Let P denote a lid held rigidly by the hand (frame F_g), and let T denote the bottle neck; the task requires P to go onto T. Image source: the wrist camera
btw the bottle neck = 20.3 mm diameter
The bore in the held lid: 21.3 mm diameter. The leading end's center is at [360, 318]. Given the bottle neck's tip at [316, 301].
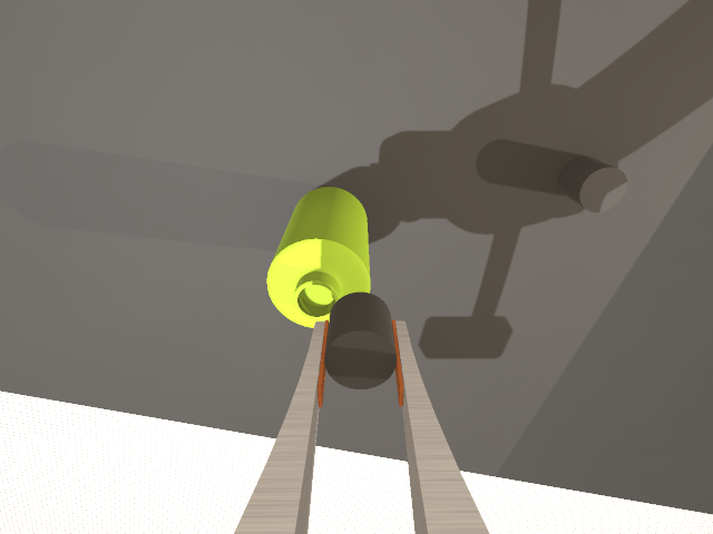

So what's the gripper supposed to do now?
Swing the lid's rear end 3° farther from the camera, pivoting on its leading end. Move the lid 19.5 mm left. Then guide it straight on.
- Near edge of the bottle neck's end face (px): [317, 282]
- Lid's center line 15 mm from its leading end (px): [360, 339]
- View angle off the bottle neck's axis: 32°
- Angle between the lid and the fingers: 5°
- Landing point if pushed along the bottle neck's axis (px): [360, 304]
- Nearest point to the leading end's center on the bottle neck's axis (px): [313, 315]
